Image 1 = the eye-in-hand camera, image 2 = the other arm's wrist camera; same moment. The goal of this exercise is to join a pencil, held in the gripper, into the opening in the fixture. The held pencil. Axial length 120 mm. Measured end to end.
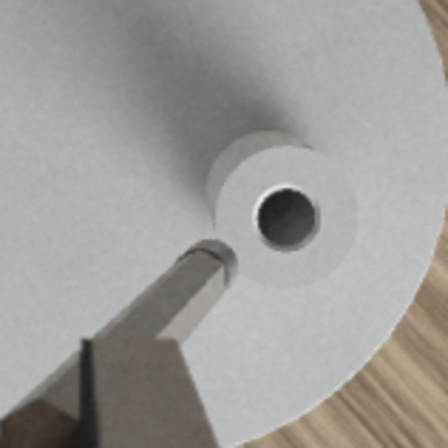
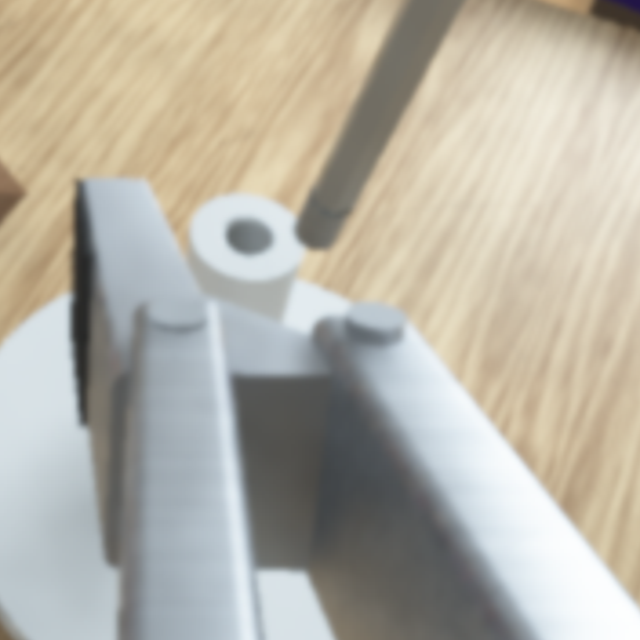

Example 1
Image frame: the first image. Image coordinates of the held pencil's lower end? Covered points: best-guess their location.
(211, 265)
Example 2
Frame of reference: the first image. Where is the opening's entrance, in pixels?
(286, 218)
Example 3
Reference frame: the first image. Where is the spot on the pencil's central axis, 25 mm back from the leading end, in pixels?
(184, 293)
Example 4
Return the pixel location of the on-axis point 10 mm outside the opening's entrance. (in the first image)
(292, 225)
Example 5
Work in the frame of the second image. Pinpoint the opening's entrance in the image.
(247, 235)
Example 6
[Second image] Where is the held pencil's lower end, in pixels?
(313, 235)
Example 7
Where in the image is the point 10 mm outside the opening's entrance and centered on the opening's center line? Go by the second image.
(257, 196)
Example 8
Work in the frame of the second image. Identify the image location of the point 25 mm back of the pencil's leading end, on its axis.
(359, 144)
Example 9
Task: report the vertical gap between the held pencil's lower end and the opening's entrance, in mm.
10.2
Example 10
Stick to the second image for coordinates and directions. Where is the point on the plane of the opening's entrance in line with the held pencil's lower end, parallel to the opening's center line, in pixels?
(301, 275)
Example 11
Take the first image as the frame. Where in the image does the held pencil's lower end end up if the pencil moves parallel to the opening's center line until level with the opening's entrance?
(209, 256)
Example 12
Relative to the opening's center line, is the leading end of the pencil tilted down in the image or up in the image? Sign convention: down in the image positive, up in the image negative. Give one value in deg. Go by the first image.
-1
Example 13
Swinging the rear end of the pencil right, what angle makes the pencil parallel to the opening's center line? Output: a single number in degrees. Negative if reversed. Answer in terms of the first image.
9
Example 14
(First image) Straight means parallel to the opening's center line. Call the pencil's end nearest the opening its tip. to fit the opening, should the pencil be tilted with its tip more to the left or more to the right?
left
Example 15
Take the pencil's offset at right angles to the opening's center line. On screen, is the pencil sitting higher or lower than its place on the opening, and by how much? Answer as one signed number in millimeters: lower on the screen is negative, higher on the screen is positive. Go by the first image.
-5.4 mm
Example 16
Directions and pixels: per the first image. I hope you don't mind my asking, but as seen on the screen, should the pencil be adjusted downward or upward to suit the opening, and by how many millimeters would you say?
Upward, 5.4 mm
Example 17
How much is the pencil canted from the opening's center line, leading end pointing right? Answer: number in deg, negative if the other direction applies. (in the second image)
-6
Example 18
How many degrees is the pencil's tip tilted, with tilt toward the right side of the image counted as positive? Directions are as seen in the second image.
-6°
